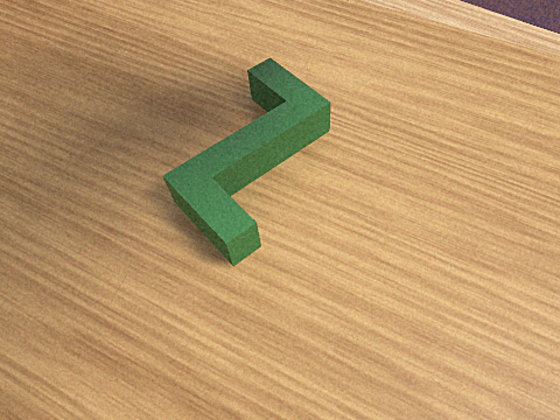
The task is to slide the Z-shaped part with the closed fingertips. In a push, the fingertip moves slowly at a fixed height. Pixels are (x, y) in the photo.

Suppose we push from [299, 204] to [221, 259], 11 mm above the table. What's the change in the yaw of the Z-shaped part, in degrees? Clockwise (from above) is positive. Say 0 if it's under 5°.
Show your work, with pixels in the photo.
In the photo, it goes mostly left.
The center of mass is at [253, 151].
The push's line passes below the center of mass.
Pushing left, below the center of mass, turns it clockwise.
Answer: 14
